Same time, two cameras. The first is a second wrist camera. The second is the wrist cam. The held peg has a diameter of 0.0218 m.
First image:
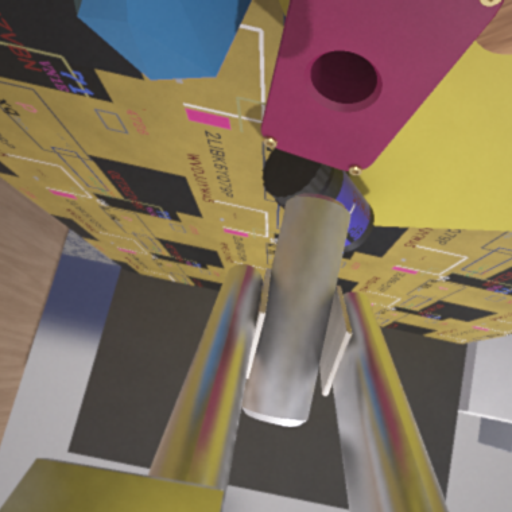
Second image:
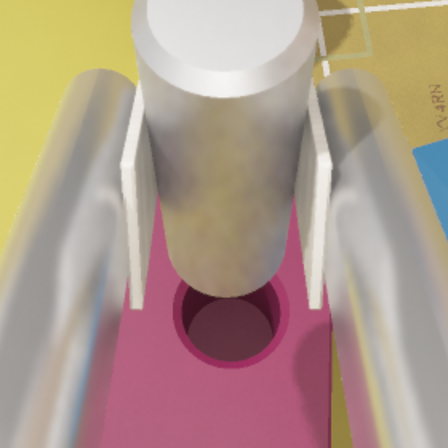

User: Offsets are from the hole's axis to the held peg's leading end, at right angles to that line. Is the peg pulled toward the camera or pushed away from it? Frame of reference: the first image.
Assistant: pushed

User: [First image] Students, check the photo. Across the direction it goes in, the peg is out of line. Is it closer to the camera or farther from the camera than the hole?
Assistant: Farther

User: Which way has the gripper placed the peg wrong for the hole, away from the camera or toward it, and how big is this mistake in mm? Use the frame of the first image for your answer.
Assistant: Away from the camera, 1.6 mm.

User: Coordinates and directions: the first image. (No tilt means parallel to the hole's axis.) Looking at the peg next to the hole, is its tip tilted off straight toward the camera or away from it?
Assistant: Its tip is tilted off toward the camera.

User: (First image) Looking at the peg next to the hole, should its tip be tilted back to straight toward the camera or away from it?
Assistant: Its tip should be tilted back away from the camera.

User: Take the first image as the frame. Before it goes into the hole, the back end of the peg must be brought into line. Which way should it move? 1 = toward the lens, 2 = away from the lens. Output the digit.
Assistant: 1

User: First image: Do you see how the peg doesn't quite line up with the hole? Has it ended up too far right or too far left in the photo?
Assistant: It's ended up too far right.
